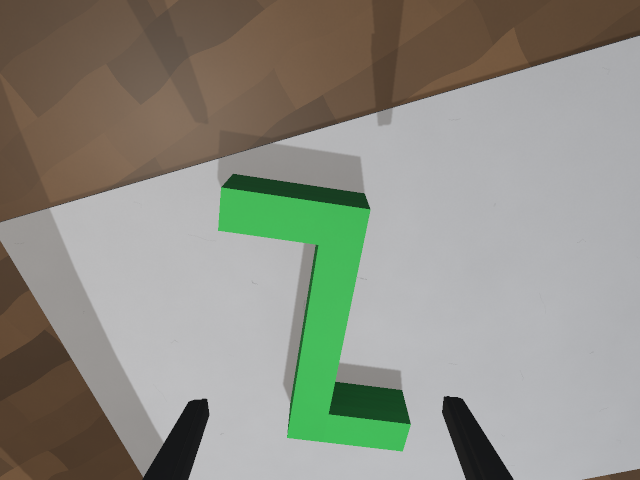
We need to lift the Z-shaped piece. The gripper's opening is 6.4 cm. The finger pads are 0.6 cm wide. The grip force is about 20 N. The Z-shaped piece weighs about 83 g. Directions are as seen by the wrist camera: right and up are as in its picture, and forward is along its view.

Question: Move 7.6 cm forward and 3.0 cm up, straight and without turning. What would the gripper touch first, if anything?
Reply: Nothing

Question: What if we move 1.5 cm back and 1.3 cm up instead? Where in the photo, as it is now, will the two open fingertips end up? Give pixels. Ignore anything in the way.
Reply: [192, 375] and [460, 372]

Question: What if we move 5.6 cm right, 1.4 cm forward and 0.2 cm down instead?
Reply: [402, 395] and [612, 393]

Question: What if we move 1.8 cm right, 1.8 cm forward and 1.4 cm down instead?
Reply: [279, 427] and [481, 426]

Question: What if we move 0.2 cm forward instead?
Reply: [210, 403] and [440, 400]

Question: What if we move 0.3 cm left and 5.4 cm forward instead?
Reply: [237, 352] and [396, 351]

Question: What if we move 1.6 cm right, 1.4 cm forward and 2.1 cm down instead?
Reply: [272, 454] and [480, 452]

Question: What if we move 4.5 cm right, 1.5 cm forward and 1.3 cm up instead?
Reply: [367, 343] and [574, 341]
